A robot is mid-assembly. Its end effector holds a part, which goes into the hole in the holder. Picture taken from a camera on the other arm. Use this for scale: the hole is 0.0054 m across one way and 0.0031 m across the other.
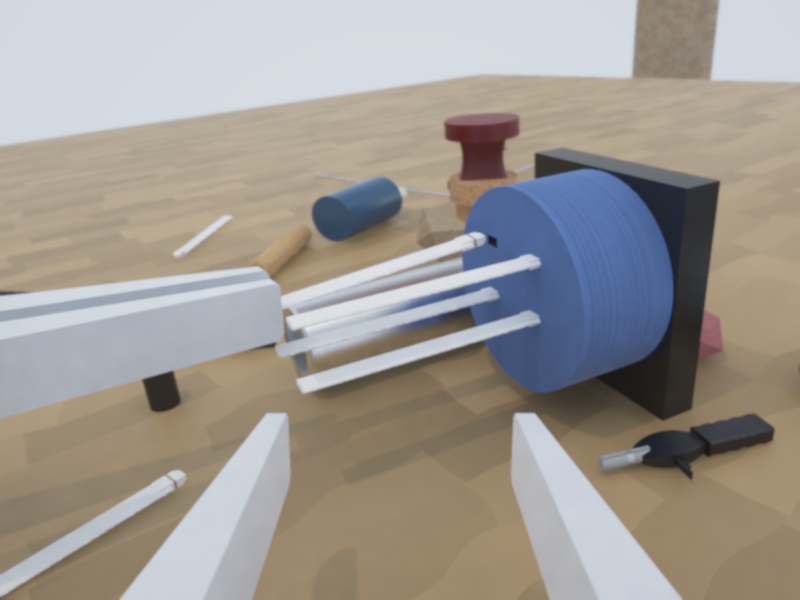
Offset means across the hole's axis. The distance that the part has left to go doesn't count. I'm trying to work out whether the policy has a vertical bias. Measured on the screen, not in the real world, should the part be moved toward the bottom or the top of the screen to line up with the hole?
Bottom
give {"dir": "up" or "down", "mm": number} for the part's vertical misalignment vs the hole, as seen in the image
{"dir": "up", "mm": 2}
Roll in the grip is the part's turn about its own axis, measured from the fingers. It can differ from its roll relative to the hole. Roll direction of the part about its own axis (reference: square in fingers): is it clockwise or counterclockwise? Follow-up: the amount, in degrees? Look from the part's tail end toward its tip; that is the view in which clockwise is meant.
Can't tell exactly from this view: somewhere between 19.0 deg clockwise and 10.0 deg counterclockwise. A closer look or another angle would help.
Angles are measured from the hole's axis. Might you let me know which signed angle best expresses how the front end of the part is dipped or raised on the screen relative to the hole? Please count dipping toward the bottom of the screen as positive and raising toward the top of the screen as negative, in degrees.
-4.6°
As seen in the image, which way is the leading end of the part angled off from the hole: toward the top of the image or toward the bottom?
top
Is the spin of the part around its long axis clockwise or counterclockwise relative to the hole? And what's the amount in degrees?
Hard to tell from this view: somewhere between 21.0 deg clockwise and 9.0 deg counterclockwise. A closer look or another angle would help.
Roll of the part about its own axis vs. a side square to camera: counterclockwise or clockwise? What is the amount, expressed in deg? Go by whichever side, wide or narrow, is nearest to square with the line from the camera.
Unclear from this view: probably between 39.0 deg clockwise and 9.0 deg clockwise. A closer look or another angle would help.
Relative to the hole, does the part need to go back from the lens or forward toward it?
Back from the lens, 4 mm.
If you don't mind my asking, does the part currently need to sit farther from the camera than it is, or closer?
farther
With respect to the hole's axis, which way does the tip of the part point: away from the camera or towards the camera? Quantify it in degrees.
Towards, 5.1 deg
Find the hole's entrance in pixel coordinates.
[492, 241]
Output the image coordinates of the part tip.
[482, 237]
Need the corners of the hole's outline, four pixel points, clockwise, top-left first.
[487, 234], [497, 238], [497, 248], [487, 243]
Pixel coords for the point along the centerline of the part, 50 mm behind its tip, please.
[328, 287]
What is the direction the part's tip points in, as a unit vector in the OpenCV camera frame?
[0.91, -0.31, 0.27]
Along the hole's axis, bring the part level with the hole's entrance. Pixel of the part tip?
[498, 233]
